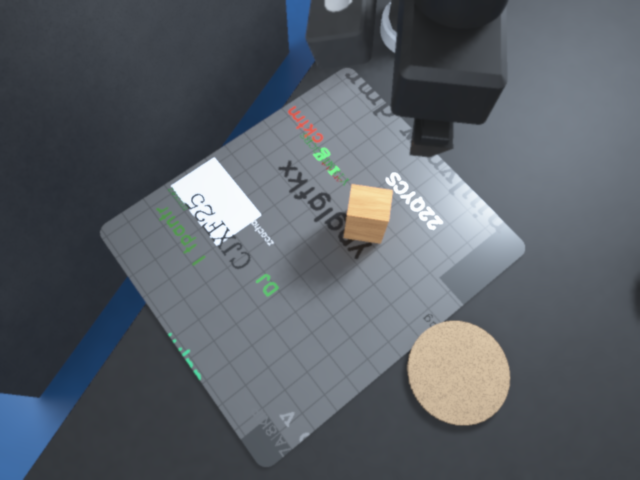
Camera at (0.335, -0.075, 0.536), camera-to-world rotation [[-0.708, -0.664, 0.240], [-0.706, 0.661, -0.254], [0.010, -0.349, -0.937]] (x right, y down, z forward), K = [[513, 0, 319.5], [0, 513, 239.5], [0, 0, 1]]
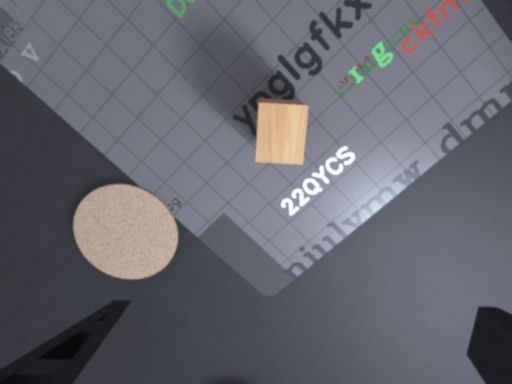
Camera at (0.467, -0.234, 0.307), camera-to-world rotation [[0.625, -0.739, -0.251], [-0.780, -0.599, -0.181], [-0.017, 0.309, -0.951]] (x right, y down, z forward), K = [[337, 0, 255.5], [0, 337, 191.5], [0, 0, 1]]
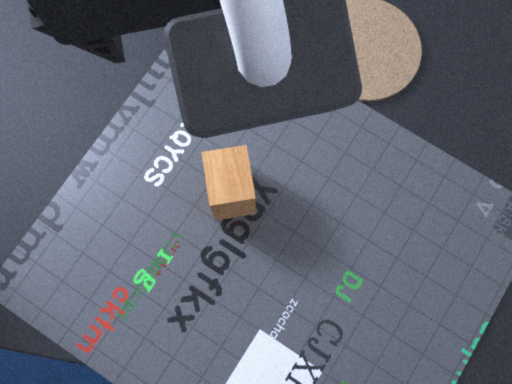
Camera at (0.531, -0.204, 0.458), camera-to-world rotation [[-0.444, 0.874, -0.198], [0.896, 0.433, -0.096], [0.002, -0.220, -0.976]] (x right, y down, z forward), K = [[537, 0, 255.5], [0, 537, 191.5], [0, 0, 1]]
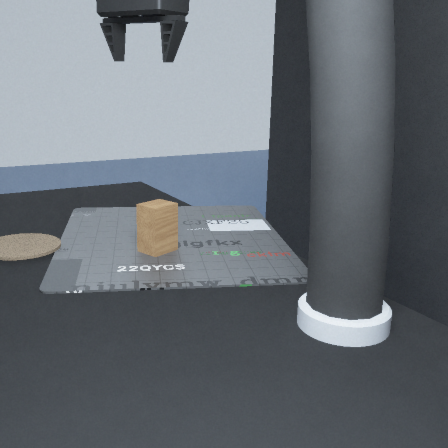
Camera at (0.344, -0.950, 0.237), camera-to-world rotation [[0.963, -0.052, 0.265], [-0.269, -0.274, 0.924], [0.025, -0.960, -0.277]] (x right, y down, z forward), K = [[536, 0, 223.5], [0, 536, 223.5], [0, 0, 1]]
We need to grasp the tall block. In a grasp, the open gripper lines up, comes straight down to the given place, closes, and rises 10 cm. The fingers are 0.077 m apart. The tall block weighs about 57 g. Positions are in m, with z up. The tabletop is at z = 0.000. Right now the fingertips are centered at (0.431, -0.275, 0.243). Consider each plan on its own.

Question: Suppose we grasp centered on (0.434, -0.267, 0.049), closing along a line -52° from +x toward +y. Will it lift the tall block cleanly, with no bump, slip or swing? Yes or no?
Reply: Yes

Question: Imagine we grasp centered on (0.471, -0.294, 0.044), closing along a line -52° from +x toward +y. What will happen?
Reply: A finger hits the tall block on the way in.

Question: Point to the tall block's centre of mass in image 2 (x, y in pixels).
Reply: (279, 128)

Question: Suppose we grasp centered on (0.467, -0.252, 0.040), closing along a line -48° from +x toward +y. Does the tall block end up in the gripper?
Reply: Yes

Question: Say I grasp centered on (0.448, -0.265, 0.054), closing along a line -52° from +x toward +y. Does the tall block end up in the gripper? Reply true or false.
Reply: true

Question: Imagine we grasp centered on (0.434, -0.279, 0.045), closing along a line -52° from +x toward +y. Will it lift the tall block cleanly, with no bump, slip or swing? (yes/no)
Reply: yes

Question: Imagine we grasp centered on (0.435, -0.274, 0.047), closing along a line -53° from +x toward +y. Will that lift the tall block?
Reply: Yes.

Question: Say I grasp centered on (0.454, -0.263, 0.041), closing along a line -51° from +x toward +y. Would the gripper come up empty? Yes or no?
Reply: No

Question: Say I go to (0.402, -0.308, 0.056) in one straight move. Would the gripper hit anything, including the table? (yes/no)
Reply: no

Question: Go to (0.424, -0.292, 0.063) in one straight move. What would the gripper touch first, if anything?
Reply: Nothing
